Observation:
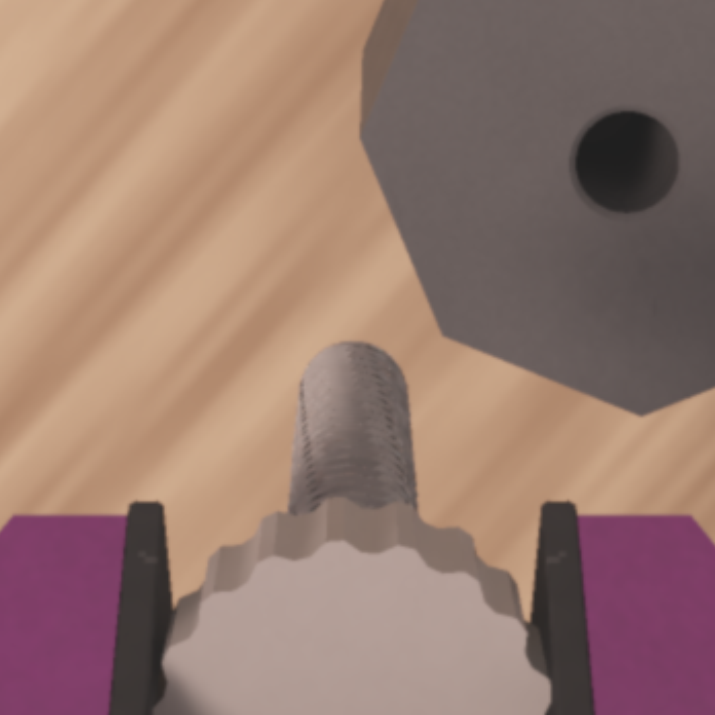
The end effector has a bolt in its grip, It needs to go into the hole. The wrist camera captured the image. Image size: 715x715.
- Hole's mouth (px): [628, 163]
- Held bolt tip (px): [353, 391]
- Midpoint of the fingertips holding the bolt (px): [352, 595]
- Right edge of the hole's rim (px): [680, 163]
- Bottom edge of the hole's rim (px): [627, 214]
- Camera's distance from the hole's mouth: 19.9 cm
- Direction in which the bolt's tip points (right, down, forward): [-0.01, -0.12, 0.99]
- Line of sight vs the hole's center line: 13.1 degrees

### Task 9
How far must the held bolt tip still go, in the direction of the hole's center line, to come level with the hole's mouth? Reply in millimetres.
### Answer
Hard to tell from nearly end-on: about 28 to 49 mm. A look from the side would settle it.
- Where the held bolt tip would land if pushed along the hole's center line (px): [357, 258]
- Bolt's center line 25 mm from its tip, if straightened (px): [349, 515]

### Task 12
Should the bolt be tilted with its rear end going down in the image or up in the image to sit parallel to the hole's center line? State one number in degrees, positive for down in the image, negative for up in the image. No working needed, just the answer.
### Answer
0.4

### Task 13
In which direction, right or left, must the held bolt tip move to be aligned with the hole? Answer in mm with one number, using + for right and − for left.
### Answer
24.0

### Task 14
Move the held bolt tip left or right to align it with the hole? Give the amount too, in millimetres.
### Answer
24.0 mm right

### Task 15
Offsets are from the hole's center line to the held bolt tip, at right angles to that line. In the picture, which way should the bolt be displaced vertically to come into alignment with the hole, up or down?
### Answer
Up

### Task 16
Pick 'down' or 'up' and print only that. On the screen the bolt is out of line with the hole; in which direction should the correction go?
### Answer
up

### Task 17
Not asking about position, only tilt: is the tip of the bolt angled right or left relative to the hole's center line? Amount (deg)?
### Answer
0.5 degrees left

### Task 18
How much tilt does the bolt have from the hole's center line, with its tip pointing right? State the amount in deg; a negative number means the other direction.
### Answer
-0.5
